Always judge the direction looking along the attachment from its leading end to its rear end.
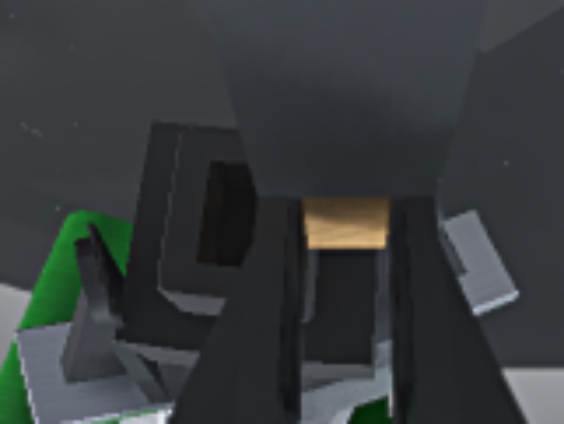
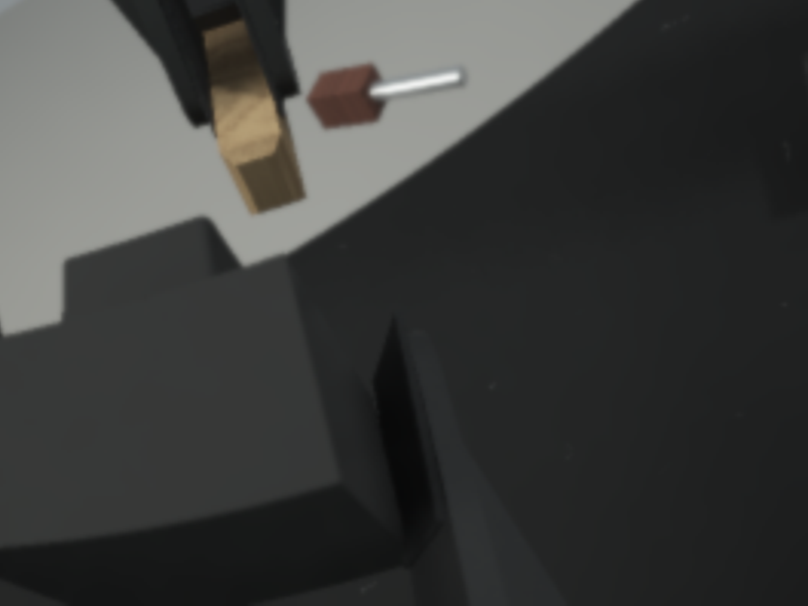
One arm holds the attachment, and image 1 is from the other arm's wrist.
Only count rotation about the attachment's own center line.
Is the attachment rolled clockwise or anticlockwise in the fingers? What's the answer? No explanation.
Clockwise

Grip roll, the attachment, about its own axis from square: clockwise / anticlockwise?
Clockwise

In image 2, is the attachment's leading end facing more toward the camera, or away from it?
Away
